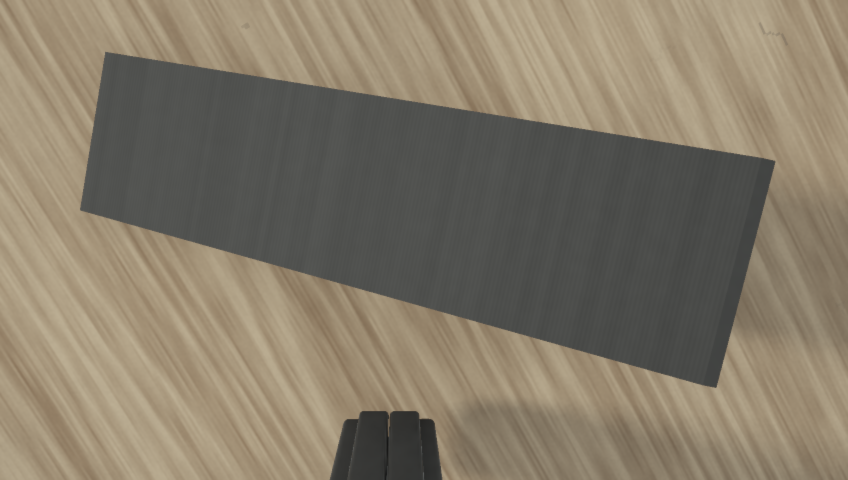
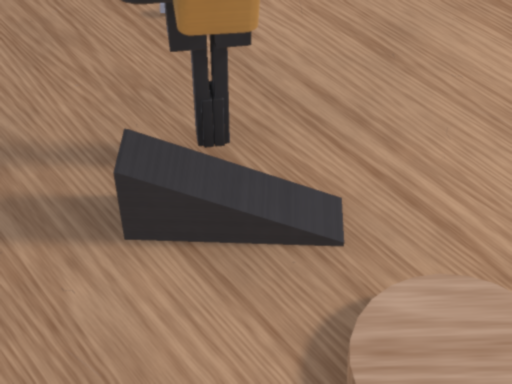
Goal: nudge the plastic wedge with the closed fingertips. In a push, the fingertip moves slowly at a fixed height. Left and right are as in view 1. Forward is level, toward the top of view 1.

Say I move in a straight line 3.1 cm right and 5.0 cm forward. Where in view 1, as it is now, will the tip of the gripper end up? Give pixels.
(549, 195)

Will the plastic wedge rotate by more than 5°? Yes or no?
Yes

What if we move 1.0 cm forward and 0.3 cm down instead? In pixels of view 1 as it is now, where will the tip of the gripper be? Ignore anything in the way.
(389, 397)
